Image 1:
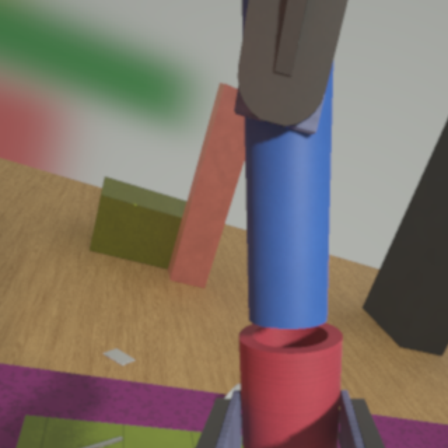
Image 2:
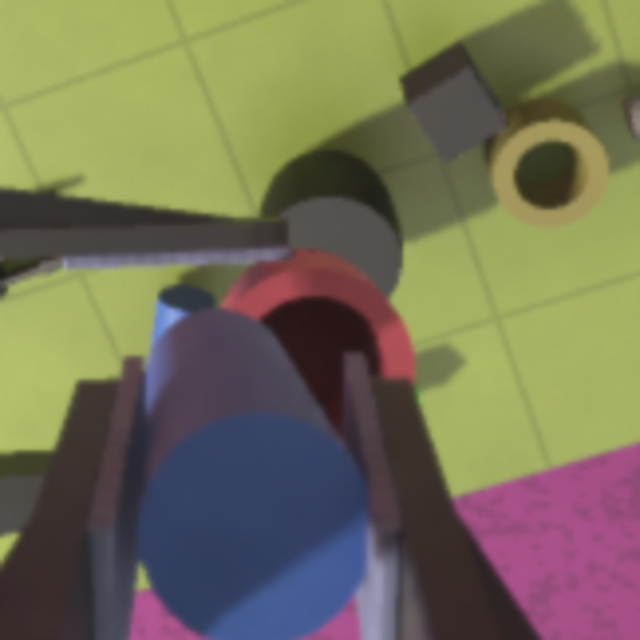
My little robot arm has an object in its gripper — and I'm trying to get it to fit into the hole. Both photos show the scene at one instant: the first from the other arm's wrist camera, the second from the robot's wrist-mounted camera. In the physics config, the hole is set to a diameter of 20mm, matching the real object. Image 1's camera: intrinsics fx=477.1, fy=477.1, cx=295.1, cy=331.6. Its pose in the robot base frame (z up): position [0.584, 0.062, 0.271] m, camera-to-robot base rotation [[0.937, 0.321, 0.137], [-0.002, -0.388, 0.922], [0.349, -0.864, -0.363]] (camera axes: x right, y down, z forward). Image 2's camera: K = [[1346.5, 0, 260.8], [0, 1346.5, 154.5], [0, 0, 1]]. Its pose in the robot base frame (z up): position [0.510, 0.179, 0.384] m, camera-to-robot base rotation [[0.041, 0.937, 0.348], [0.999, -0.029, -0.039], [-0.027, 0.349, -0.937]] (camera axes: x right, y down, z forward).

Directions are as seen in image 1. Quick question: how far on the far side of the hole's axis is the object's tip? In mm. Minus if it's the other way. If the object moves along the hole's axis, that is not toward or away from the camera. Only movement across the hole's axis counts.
-13
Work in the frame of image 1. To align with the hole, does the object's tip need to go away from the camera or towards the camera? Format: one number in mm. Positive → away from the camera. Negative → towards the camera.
13
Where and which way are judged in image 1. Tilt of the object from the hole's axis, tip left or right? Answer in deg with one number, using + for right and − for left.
0
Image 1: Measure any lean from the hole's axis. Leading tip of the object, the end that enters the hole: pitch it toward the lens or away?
Away
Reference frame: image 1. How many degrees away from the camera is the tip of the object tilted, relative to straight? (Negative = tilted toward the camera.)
-4°
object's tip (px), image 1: x=287, y=318
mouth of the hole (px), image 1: x=290, y=334
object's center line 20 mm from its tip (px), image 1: x=288, y=230
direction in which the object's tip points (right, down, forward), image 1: [-0.01, 0.96, 0.28]
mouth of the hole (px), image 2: x=313, y=369
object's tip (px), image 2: x=216, y=379
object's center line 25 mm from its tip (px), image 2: x=227, y=418
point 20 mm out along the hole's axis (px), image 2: x=322, y=397
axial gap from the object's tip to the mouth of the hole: 9 mm
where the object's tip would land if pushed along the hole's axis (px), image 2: x=218, y=368
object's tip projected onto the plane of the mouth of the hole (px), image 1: x=287, y=352
